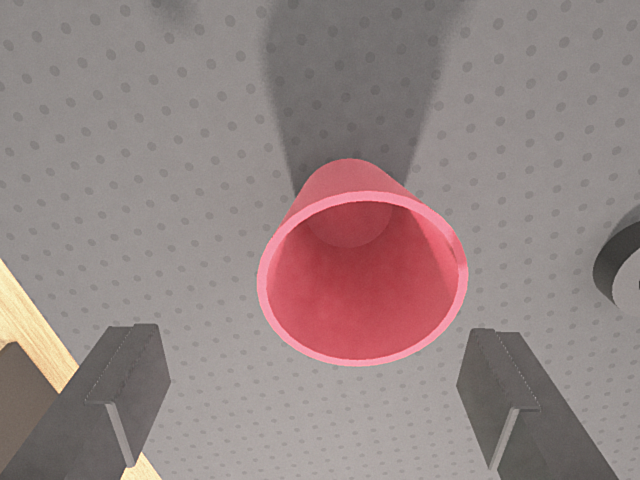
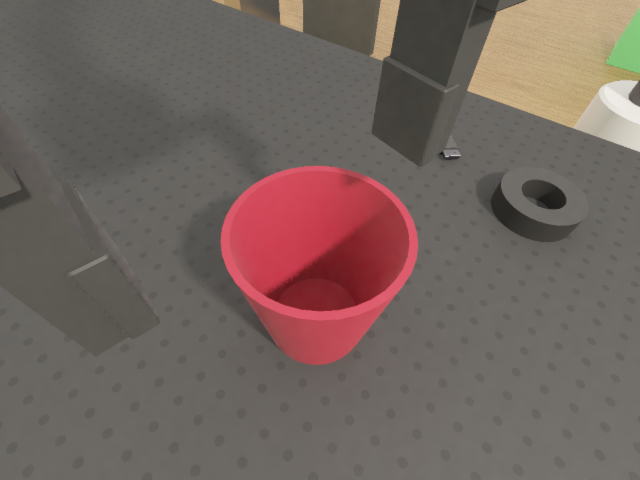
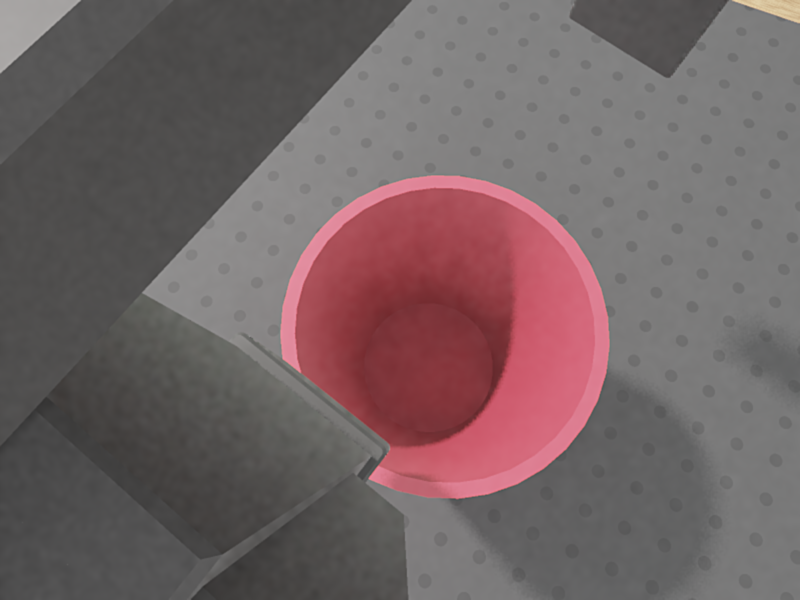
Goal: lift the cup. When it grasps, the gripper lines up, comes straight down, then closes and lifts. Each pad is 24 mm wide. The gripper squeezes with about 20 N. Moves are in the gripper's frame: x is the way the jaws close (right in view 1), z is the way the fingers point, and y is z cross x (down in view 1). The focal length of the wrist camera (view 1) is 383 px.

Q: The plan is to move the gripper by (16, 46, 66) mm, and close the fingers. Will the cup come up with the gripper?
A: No.

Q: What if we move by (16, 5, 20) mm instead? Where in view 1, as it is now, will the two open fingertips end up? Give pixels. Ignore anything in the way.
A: (228, 326) and (484, 330)

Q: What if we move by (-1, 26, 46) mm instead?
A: (206, 323) and (416, 326)

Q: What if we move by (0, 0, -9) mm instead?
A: (155, 376) and (472, 380)

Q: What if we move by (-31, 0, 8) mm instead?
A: (84, 337) and (367, 341)

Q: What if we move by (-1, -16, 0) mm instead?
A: (153, 315) and (468, 319)

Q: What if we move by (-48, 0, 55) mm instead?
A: (103, 265) and (319, 269)
